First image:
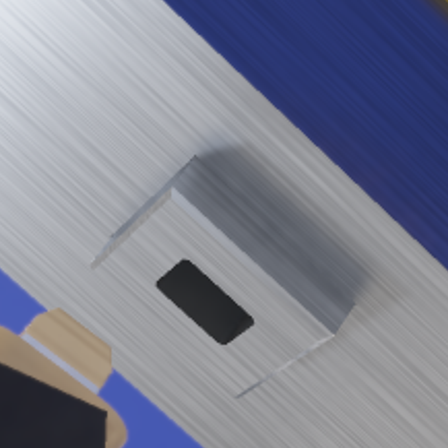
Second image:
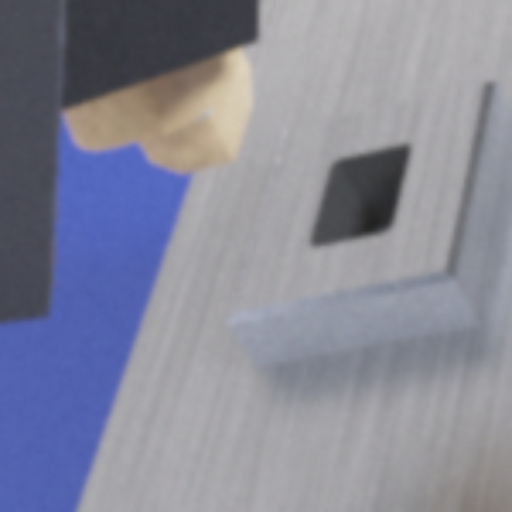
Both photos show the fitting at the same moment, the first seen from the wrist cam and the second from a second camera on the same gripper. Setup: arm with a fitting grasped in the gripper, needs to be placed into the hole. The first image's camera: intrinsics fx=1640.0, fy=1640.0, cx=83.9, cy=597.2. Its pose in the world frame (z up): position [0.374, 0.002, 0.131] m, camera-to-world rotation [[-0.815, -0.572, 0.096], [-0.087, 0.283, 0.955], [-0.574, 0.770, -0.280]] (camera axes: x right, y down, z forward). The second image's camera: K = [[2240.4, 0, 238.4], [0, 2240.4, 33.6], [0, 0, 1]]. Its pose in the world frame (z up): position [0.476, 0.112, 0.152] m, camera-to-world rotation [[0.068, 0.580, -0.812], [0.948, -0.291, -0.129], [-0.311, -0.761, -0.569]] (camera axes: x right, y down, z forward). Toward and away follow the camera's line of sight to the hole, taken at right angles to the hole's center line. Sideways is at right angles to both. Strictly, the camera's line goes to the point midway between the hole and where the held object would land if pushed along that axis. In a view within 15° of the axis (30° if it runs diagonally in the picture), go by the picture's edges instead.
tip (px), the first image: [76, 336]
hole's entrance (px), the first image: [204, 303]
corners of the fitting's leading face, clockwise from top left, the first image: [58, 306], [112, 347], [94, 365], [42, 325]
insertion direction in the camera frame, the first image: [0.51, -0.74, 0.43]
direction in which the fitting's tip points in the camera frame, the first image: [0.48, -0.77, 0.41]
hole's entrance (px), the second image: [360, 195]
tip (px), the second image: [216, 139]
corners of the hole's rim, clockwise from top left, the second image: [331, 160], [413, 141], [391, 231], [307, 249]
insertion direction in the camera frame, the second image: [0.46, 0.73, 0.50]
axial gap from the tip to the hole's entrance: 10 mm
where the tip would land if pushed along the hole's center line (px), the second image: [309, 282]
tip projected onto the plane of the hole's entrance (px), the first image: [153, 235]
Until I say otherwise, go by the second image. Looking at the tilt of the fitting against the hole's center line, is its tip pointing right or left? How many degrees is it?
2° left
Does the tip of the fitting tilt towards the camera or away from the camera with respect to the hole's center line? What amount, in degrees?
2° towards
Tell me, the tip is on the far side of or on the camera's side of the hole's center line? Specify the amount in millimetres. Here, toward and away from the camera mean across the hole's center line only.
4 mm to the camera's side
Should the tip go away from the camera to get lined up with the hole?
yes
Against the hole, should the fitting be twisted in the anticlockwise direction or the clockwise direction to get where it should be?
clockwise
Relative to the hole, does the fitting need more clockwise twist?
Yes.
